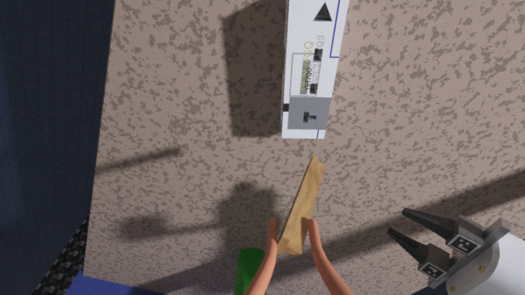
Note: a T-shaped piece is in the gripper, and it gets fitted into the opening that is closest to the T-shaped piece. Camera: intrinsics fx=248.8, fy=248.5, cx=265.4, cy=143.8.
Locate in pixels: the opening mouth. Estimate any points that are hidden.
x=309, y=117
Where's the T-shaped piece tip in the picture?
x=317, y=163
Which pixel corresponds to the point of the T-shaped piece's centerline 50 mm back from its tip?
x=304, y=202
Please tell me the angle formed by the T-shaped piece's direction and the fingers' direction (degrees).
19°
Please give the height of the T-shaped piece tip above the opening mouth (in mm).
68.2 mm
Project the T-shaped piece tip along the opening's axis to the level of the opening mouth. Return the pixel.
x=307, y=118
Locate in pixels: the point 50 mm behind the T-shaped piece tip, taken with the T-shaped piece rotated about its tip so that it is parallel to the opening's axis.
x=329, y=217
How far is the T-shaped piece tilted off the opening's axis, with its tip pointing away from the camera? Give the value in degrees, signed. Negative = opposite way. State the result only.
+16
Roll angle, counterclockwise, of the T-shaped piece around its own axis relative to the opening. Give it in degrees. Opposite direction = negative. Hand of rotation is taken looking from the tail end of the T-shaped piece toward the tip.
-17
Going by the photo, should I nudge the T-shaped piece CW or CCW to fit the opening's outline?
Nudge it 17° CCW.
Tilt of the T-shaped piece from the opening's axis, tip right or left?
Right
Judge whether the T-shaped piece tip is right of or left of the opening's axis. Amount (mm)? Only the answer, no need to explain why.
Left, 2.2 mm
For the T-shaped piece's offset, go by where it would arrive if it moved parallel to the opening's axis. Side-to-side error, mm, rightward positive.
-2.2 mm
